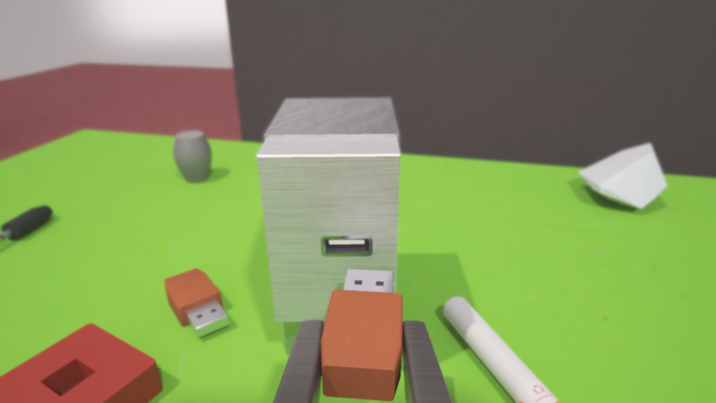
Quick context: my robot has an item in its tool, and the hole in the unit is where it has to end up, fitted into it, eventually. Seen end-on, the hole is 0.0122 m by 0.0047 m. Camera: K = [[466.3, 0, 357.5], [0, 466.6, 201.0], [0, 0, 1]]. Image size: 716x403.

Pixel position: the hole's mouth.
[346, 246]
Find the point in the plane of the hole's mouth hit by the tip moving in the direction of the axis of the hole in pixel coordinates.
[370, 259]
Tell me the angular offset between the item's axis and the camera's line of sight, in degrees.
36 deg
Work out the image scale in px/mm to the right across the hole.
3.7
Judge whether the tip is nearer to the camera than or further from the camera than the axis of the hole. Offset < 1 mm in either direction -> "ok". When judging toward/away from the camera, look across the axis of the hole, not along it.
further
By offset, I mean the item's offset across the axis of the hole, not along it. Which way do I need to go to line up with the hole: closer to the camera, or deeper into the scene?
Closer to the camera.
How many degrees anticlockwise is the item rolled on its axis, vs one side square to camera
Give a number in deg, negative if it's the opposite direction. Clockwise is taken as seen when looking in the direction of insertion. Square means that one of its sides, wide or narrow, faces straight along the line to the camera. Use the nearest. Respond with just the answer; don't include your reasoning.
5
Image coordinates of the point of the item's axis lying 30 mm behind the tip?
[360, 364]
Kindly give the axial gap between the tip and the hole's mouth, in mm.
8.2 mm
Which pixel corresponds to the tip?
[370, 276]
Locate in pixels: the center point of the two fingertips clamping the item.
[362, 330]
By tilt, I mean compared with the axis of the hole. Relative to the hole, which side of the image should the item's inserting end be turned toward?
Left
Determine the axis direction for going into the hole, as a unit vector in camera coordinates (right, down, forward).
[0.01, -0.44, 0.90]
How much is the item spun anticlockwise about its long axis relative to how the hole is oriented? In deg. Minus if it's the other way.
-1
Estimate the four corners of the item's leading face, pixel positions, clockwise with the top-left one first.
[347, 268], [394, 270], [393, 285], [347, 282]
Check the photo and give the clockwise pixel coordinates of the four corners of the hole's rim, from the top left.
[323, 238], [369, 238], [369, 253], [324, 253]
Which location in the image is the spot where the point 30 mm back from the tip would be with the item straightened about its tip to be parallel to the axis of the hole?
[373, 363]
